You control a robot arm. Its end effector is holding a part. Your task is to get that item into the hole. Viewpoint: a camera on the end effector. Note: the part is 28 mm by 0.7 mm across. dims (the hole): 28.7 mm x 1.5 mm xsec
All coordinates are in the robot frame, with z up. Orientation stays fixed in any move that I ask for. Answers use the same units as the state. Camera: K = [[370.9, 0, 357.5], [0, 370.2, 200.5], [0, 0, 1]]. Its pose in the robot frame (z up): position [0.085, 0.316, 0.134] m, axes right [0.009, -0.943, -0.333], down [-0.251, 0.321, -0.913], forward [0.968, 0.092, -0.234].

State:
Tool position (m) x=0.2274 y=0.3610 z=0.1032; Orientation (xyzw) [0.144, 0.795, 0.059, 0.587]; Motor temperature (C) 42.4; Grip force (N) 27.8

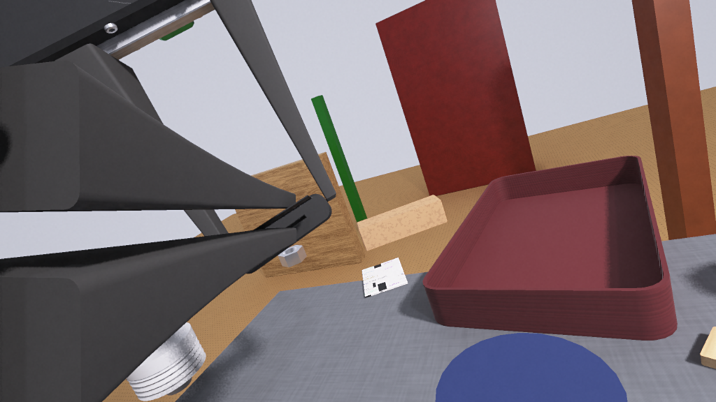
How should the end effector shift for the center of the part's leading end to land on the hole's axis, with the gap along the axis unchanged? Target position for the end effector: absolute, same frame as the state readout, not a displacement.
x=0.2247 y=0.3676 z=0.0965
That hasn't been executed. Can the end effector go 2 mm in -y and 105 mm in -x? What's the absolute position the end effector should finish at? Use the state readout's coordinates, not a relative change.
x=0.1224 y=0.3590 z=0.1032
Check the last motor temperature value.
42.4 C
